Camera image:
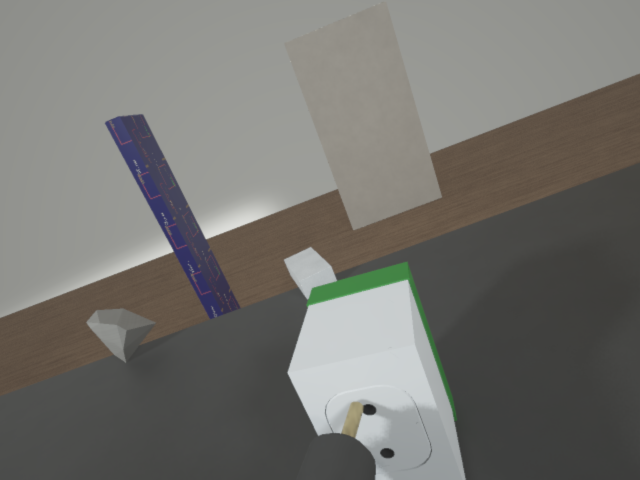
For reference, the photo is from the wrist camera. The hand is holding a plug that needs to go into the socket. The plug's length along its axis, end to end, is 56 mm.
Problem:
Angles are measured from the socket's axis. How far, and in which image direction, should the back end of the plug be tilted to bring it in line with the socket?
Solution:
9.5° to the right
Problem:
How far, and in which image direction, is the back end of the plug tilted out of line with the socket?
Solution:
9.5° to the left
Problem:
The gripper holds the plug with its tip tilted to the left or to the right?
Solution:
The tip is tilted to the right.
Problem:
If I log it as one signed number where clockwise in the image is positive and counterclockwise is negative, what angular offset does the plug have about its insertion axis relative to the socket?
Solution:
20.5°
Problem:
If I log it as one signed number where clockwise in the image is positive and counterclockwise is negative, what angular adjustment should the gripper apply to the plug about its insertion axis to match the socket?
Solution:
-20.5°
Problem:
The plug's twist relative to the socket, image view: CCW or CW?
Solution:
CW
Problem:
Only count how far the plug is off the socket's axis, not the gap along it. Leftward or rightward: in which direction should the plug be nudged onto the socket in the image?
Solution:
Rightward
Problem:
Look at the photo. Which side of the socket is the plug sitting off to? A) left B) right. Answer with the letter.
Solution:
A
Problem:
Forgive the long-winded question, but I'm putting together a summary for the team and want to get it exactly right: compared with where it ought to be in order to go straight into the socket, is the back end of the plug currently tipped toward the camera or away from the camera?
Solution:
Away
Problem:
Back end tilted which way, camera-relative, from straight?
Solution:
Away from the camera.
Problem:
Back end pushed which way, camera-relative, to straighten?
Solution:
Toward the camera.
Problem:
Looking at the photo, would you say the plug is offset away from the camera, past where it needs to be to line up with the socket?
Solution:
No
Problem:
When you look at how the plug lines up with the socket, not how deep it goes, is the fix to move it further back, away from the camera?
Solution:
Yes
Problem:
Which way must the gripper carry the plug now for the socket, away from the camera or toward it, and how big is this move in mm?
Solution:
Away from the camera, 1.9 mm.
